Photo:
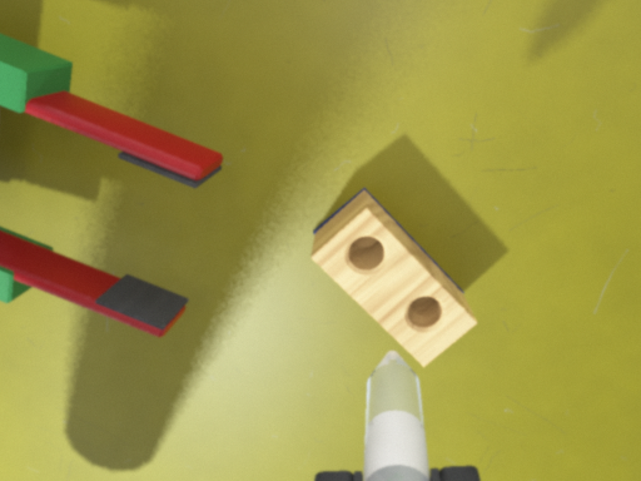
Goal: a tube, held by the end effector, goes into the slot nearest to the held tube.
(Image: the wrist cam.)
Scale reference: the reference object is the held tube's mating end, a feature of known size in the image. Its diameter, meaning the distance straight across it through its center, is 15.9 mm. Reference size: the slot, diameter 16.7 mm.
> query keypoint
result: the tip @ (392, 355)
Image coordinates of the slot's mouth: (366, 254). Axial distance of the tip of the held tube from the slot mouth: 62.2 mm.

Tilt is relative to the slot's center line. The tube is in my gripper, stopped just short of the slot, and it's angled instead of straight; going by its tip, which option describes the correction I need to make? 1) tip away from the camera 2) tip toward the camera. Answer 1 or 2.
1
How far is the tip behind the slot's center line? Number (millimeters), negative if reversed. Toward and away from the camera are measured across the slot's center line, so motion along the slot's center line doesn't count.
11
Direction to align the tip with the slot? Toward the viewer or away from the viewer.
toward
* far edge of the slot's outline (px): (368, 271)
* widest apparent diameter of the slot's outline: 37 px
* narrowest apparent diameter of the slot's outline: 34 px
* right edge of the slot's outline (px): (384, 252)
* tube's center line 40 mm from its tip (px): (395, 455)
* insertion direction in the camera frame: [-0.07, -0.24, 0.97]
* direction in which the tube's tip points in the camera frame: [0.00, -0.28, 0.96]
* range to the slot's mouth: 21.9 cm
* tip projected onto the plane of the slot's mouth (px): (379, 275)
